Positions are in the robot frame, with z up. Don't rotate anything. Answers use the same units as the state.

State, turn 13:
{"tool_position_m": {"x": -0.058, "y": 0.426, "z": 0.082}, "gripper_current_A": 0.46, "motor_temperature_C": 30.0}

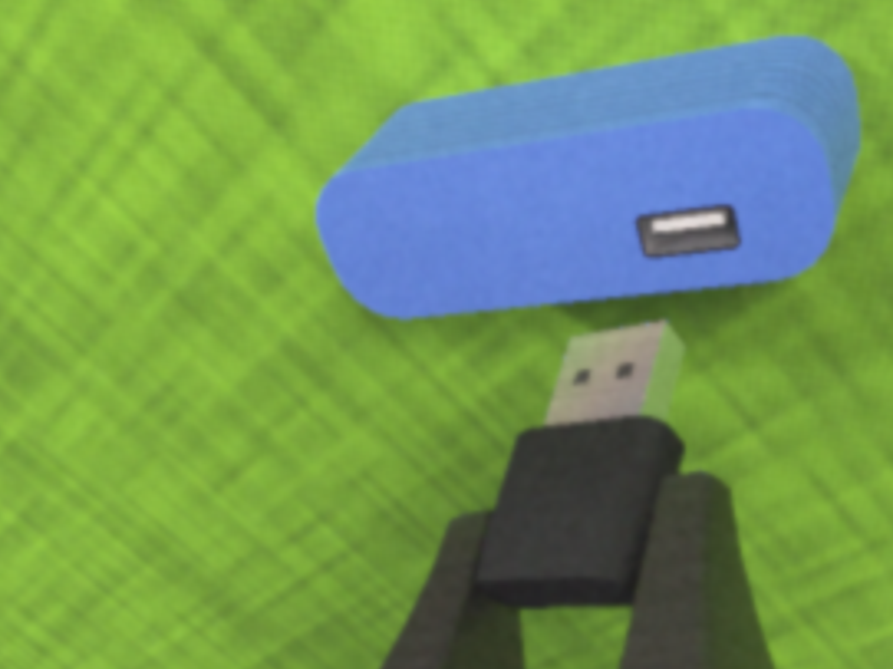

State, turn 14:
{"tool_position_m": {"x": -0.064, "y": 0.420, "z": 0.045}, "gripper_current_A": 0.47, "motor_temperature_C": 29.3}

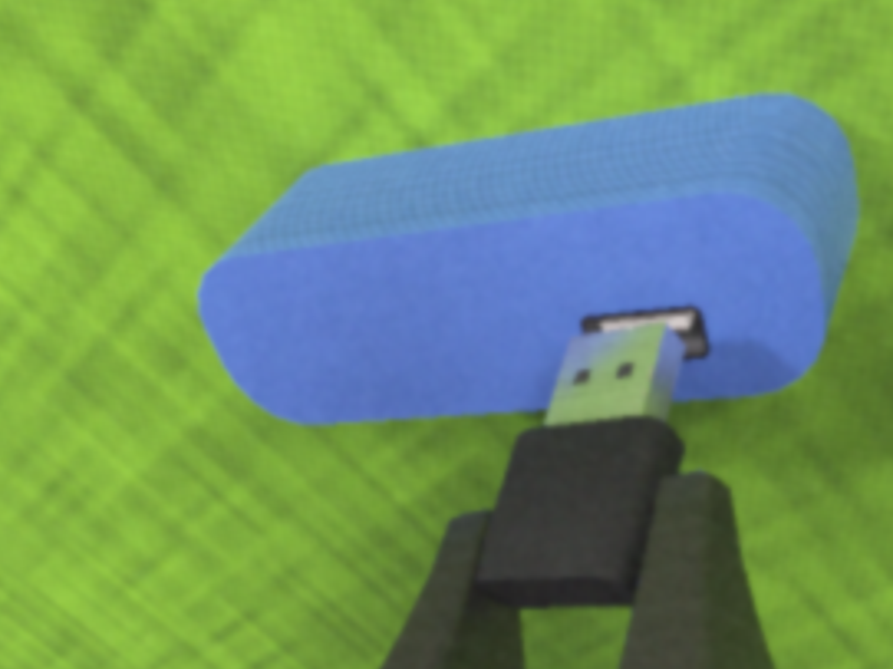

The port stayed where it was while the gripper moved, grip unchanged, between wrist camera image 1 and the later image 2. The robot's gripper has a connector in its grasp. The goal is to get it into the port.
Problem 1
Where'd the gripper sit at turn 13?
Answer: {"x": -0.058, "y": 0.426, "z": 0.082}
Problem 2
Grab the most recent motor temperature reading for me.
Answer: 29.3 C
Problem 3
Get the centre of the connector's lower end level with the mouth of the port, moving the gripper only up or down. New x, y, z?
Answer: {"x": -0.064, "y": 0.420, "z": 0.042}
